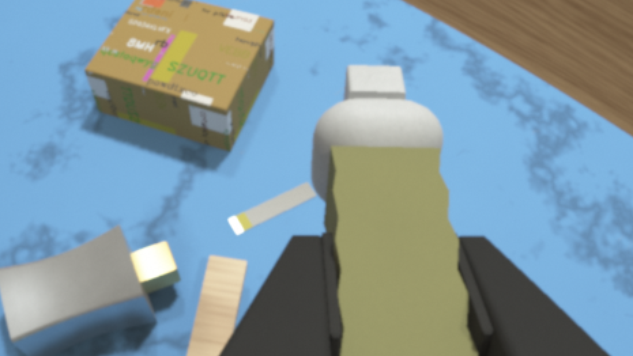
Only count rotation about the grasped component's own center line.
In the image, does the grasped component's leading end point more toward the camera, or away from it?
away
